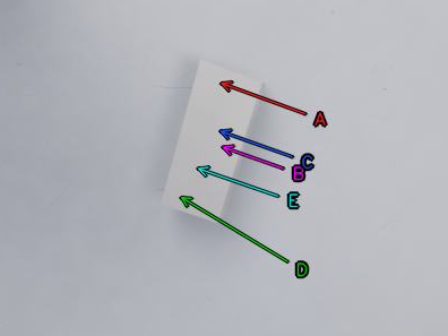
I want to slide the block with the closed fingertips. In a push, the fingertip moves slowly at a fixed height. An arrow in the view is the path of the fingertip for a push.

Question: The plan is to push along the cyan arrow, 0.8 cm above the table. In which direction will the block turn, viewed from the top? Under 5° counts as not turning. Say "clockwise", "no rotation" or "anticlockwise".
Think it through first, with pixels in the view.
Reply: The push goes from [278, 196] to [198, 168].
In the view, it goes mostly left.
The center of mass is at [213, 143].
The push's line passes below the center of mass.
Pushing left, below the center of mass, turns it clockwise.
Answer: clockwise
